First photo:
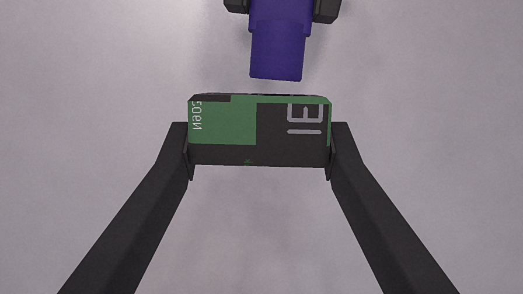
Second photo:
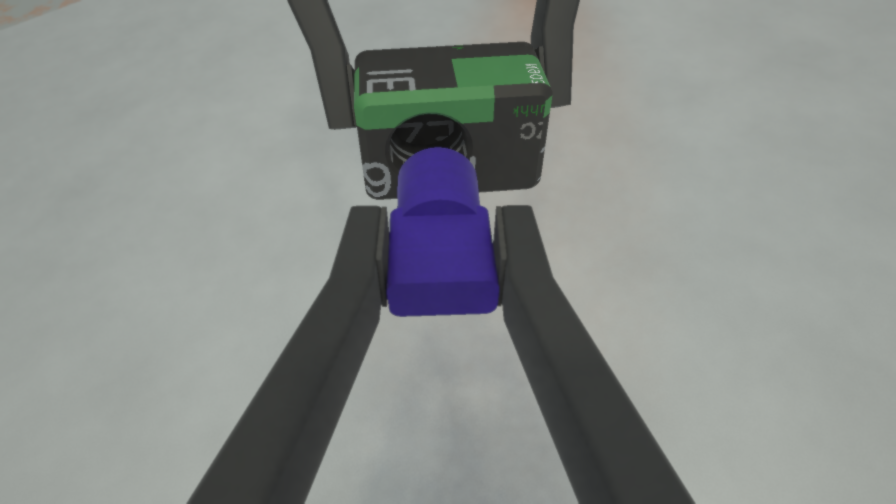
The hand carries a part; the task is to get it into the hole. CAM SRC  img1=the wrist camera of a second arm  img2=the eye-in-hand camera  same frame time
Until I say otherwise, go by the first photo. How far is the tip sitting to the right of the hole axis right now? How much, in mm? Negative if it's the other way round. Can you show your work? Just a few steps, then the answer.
Tip at [275, 79], hole at [278, 94]
Gap along the axis ≈ 5.5 mm
Pushed straight in, it lands at [274, 94]
Its miss has a component of 4.1 px left
Scale that way ≈ 2.65 px/mm
Offset = 4.1 / 2.65 = 1.5 mm
So: -1.5

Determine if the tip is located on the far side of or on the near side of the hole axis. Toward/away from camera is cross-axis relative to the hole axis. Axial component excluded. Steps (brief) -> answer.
The first photo: tip at [275, 79], hole at [278, 94]
The second photo: tip at [437, 178], hole at [429, 150]
Let g be the gap along the axis, d the offset away from the first photo's camera, and s the offset to the right in the first photo
s ≈ -1.6 mm
In the first photo it looks 5.7 mm out along the axis: 1.0 g + 0.03 d = 5.7
In the second photo it looks 7.2 mm out along the axis: 0.59 g + 0.8 d - 0.08 s = 7.2
Solving: g = 5.6 mm, d = 4.7 mm
So: Far side

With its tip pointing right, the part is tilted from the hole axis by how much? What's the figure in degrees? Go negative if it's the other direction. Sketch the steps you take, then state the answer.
Tip at [275, 79]
20 mm back along its center line: [279, 25]
If it were straight, that would be at [276, 24]
The difference has a component of 3.3 px right
At about 2.7 px/mm, that's 3.3 / 2.7 = 1.2 mm
Its tail end leans asin(1.2 / 20) = 3° that way, so its tip points left
So: -3
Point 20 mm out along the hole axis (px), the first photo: [280, 38]
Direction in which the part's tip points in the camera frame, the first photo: [-0.08, 0.98, 0.19]
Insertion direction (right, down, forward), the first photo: [-0.02, 0.98, 0.18]
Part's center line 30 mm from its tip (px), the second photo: [441, 264]
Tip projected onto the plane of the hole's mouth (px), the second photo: [435, 165]

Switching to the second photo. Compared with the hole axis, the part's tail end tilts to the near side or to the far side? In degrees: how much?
Near side, 1 degree

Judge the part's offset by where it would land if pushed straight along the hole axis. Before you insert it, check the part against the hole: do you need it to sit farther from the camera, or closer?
Closer

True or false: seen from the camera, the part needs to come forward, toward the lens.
True
